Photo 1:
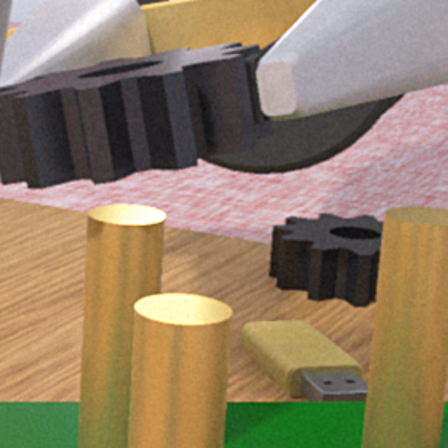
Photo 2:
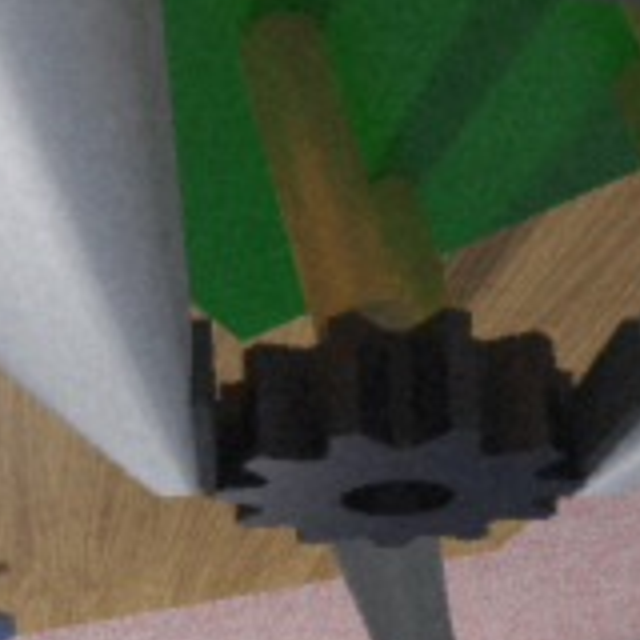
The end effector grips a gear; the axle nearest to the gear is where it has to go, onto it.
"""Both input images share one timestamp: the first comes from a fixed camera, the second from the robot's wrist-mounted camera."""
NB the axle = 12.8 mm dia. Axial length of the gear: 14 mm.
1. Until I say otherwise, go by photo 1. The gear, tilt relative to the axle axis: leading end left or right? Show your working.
Leading end at (134, 156)
10 mm back along its center line: (124, 96)
If it were straight, that would be at (137, 95)
The difference has a component of 13.3 px left
At about 6.24 px/mm, that's 13.3 / 6.24 = 2.1 mm
Its tail end leans asin(2.1 / 10) = 12° that way, so its leading end points right
So: right
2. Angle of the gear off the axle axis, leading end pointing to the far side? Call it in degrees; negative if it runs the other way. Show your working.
If it were straight, the gear would be seen about 78° from end-on
It's seen about 82° from end-on
Its tail end leans 82 - 78 = 4° to the far side, so its leading end points to the near side
So: -4
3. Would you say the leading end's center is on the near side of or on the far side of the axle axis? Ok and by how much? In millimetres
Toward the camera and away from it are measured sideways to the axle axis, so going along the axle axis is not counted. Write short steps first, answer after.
Photo 1: leading end at (134, 156), axle at (126, 214)
Photo 2: leading end at (391, 392), axle at (363, 326)
Let g be the gap along the axis, d the offset away from photo 1's camera, and s the offset to the right in photo 1
s ≈ 1.0 mm
In photo 1 it looks 9.5 mm out along the axis: 0.97 g + 0.25 d = 9.5
In photo 2 it looks 9.1 mm out along the axis: 0.9 g - 0.43 d - 0.02 s = 9.1
Solving: g = 9.9 mm, d = -0.5 mm
So: near side, 0.5 mm
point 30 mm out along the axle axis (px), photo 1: (134, 32)
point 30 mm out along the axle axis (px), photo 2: (428, 541)
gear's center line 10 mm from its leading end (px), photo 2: (395, 465)
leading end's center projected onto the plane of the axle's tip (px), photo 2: (371, 325)
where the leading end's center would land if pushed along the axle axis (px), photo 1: (131, 215)
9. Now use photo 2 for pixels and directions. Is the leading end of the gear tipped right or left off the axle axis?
right
